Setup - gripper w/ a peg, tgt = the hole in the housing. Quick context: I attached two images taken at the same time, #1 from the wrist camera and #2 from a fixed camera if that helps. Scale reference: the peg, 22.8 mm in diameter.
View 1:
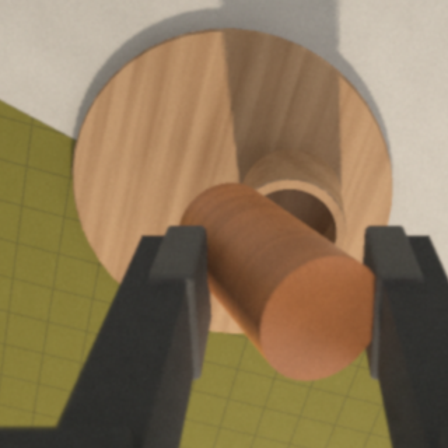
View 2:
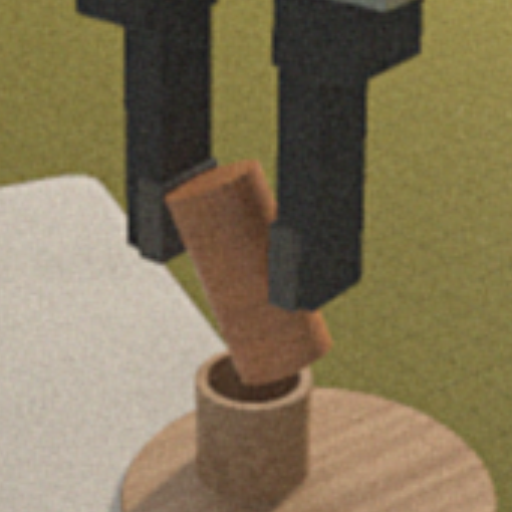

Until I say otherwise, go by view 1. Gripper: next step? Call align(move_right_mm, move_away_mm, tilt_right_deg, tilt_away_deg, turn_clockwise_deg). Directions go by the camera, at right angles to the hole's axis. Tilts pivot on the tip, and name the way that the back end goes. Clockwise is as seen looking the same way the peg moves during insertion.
align(14.6, 3.6, -26, 7, 0)
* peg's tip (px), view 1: (227, 231)
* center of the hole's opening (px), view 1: (289, 233)
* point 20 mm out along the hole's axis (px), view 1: (288, 269)
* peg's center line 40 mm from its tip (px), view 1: (306, 305)
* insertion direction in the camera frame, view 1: [0.02, -0.42, 0.91]
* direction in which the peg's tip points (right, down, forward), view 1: [-0.42, -0.35, 0.84]
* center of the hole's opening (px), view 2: (253, 376)
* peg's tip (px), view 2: (286, 360)
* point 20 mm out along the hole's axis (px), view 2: (253, 304)
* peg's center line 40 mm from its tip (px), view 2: (221, 203)
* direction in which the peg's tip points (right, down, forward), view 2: [0.37, 0.92, 0.11]
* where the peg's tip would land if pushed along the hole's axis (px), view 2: (285, 407)
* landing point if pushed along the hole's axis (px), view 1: (232, 211)
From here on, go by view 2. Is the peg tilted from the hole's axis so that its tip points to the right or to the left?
right
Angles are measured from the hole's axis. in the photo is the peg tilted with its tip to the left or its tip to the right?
right
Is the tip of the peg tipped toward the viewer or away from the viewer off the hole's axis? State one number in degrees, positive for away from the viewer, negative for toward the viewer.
-15
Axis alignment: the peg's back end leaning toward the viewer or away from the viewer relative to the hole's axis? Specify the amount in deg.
away, 15 degrees
